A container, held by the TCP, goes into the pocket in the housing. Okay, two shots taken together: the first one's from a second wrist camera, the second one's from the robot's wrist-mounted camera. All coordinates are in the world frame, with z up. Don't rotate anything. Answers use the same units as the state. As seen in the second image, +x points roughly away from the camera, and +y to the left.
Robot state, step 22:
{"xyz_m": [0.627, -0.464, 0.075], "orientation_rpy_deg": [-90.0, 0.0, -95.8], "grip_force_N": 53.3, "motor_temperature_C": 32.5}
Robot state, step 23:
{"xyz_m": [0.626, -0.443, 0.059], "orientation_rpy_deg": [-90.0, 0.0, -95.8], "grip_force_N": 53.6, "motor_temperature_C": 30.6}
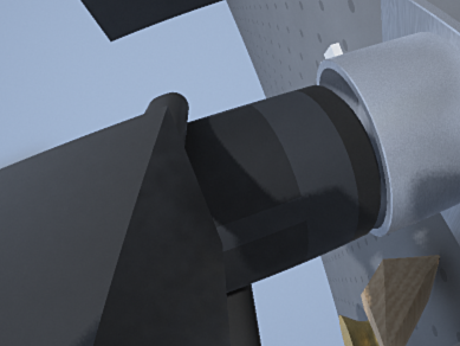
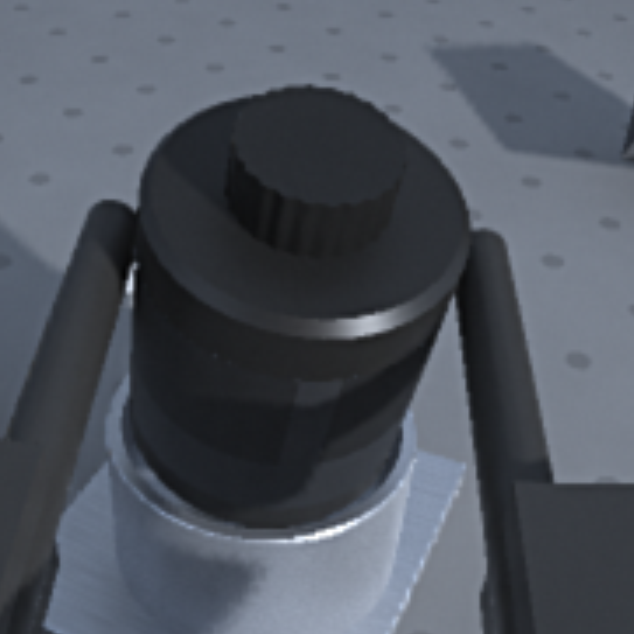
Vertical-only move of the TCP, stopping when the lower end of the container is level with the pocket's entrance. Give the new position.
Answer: [0.626, -0.443, 0.052]

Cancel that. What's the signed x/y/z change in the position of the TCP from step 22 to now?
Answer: [-0.001, 0.021, -0.016]

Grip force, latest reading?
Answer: 53.6 N
